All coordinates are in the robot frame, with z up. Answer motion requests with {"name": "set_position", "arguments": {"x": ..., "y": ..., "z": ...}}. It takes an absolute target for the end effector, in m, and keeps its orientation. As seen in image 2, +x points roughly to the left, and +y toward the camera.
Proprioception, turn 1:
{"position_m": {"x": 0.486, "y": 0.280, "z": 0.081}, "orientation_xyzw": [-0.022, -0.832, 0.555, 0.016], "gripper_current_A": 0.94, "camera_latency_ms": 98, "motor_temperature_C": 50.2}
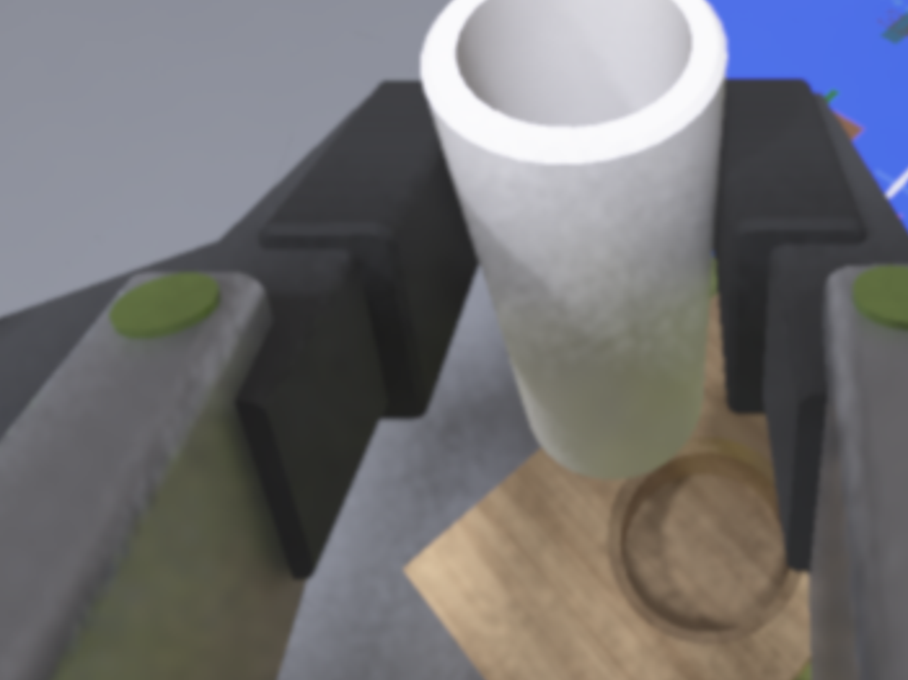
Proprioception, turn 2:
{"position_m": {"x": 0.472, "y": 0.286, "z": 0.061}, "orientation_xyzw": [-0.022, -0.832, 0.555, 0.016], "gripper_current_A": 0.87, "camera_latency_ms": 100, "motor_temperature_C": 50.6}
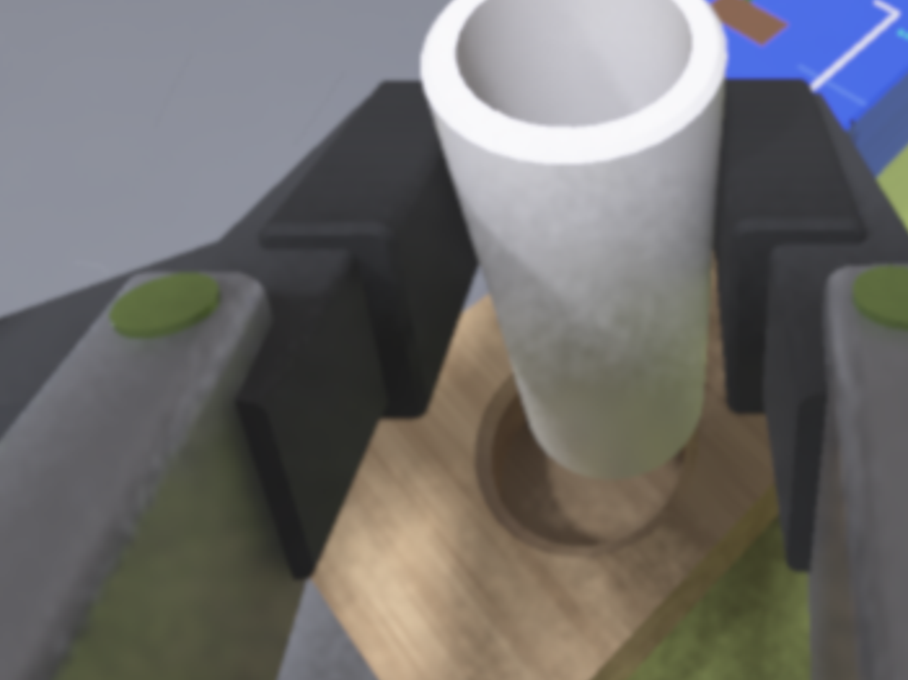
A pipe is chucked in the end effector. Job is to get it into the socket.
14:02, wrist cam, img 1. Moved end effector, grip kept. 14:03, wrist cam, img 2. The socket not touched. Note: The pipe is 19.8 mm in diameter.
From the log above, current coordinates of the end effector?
{"x": 0.472, "y": 0.286, "z": 0.061}
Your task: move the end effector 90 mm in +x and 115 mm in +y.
{"name": "set_position", "arguments": {"x": 0.562, "y": 0.401, "z": 0.061}}
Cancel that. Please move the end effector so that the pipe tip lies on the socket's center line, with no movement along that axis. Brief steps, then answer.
Now at {"x": 0.472, "y": 0.286, "z": 0.061}
Move by {"x": 0.004, "y": 0.001, "z": 0.000}
x: 0.472 + 0.004 = 0.476
y: 0.286 + 0.001 = 0.287
z: 0.061 + 0.000 = 0.061
=> {"name": "set_position", "arguments": {"x": 0.476, "y": 0.287, "z": 0.061}}
